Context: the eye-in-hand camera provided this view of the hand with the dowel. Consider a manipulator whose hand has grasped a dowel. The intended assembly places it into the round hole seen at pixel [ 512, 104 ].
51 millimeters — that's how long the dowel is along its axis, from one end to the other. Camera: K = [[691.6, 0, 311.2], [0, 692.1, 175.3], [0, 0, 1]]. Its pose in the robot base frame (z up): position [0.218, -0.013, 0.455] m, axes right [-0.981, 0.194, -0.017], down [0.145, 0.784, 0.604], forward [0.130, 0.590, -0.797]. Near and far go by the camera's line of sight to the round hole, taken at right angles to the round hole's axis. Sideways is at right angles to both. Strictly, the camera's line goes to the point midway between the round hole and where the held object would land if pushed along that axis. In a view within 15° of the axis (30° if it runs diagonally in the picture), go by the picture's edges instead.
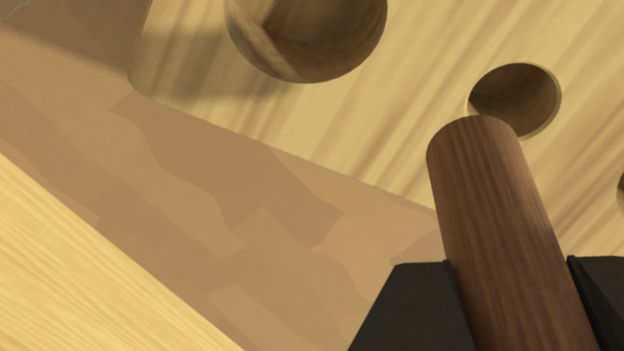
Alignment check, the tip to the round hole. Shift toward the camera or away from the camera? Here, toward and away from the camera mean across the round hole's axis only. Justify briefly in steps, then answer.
Tip at [471, 153], round hole at [512, 104]
Gap along the axis ≈ 28.5 mm
Pushed straight in, it lands at [445, 62]
Its miss has a component of 62.8 px toward the camera
Scale that way ≈ 4.62 px/mm
Offset = 62.8 / 4.62 = 13.6 mm
Answer: away
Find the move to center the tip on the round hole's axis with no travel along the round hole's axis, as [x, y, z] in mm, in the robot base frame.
[-11.6, 11.2, 0.0]
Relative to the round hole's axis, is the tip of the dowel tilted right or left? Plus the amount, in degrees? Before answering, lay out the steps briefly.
Tip at [471, 153]
30 mm back along its center line: [518, 312]
If it were straight, that would be at [516, 306]
The difference has a component of 0.0 px left
At about 9.03 px/mm, that's 0.0 / 9.03 = 0.0 mm
Its rear end leans asin(0.0 / 30) = 0° that way
Answer: 0 degrees
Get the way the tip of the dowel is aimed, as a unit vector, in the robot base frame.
[0.01, -0.03, -1.00]
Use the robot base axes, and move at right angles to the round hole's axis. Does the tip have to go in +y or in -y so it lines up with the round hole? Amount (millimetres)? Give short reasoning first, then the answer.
Move right ≈ 8.7 mm, along [-0.97, -0.23, 0.00]
Move away from the camera ≈ 13.6 mm, along [-0.23, 0.97, 0.00]
y: 8.7 × -0.23 + 13.6 × 0.97 = 11.2 mm
Answer: 11.2 mm +y
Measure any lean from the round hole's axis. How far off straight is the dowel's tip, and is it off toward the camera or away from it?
2°, toward the camera
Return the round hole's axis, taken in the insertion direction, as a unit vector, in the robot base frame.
[0.00, 0.00, -1.00]
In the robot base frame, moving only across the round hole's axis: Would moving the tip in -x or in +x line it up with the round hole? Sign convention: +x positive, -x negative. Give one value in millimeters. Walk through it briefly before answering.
Move right ≈ 8.7 mm, along [-0.97, -0.23, 0.00]
Move away from the camera ≈ 13.6 mm, along [-0.23, 0.97, 0.00]
x: 8.7 × -0.97 + 13.6 × -0.23 = -11.6 mm
Answer: -11.6
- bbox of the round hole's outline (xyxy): [467, 64, 558, 140]
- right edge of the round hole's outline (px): [557, 88]
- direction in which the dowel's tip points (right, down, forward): [0.00, -0.63, 0.78]
